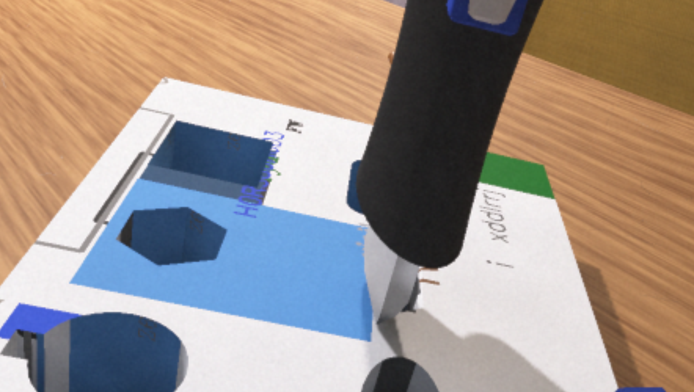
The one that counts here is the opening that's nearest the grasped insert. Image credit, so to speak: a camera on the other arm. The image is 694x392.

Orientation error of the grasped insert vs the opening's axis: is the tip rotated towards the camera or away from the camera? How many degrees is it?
1° away
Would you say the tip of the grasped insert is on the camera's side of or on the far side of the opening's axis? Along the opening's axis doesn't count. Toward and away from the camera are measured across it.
Camera's side
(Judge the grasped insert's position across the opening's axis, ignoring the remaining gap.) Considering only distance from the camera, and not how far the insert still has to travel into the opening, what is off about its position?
It is too close to the camera
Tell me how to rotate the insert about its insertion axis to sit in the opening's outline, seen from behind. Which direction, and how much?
Clockwise, 11 degrees
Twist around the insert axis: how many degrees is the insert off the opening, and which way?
11°, counterclockwise
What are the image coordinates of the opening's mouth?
[403, 281]
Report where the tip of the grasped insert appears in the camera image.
[380, 298]
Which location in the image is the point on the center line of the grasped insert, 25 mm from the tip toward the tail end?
[414, 182]
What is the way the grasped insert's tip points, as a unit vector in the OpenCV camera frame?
[-0.24, 0.81, 0.54]
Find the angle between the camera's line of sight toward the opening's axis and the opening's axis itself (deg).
56
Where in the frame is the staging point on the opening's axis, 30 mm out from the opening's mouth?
[445, 144]
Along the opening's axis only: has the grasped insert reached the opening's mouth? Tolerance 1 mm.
Yes
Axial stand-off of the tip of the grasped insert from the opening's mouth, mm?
1 mm
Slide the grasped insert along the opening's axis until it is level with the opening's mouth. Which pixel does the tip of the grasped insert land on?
[379, 301]
